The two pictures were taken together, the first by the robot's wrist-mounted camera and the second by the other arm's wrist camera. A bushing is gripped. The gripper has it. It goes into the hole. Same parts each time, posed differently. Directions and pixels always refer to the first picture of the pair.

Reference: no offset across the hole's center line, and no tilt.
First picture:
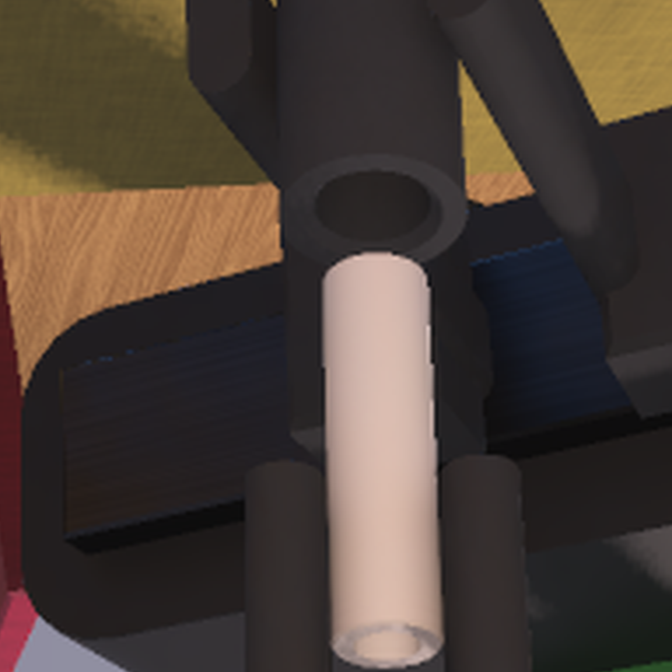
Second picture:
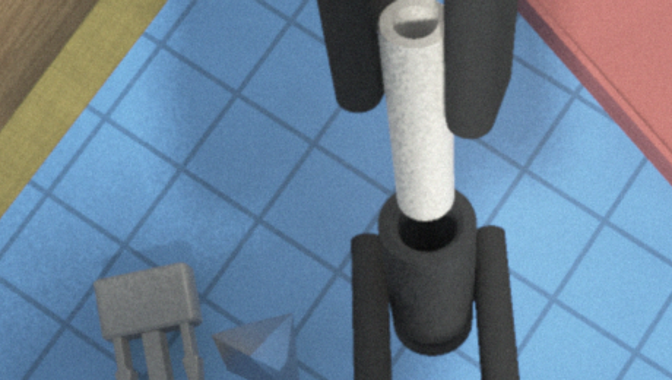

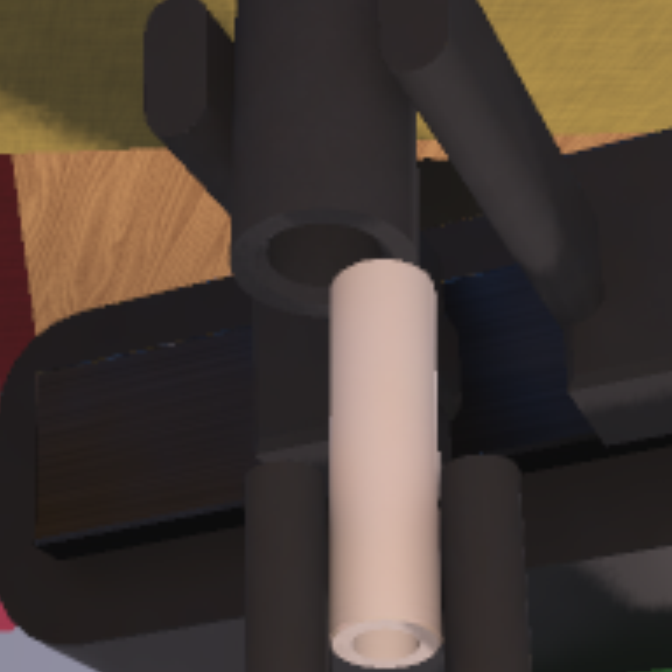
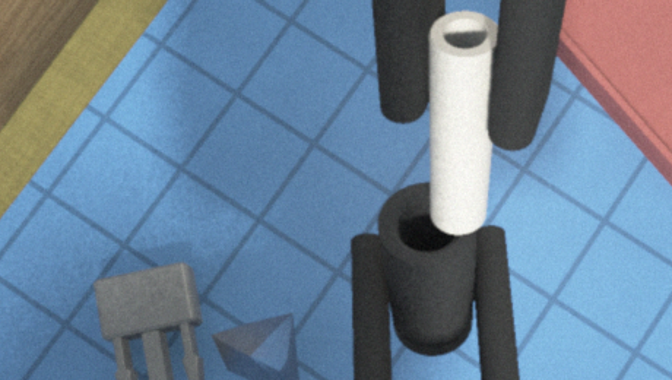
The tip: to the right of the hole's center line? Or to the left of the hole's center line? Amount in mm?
right, 4.1 mm
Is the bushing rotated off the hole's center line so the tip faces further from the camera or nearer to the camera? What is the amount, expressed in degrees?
further, 4 degrees
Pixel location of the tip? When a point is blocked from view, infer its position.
(382, 292)
